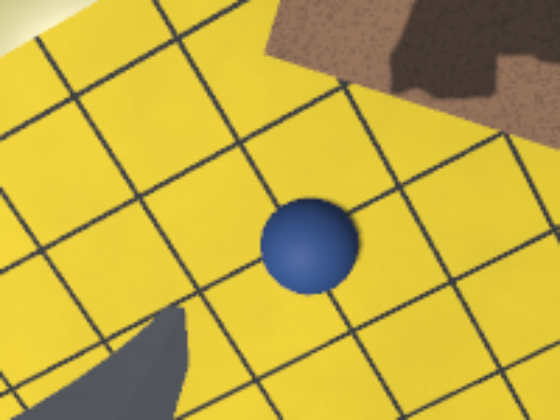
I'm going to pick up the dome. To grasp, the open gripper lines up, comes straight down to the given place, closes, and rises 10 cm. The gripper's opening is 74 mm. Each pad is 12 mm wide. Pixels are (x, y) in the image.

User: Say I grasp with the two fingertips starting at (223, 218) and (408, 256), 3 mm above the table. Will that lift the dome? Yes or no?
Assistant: Yes
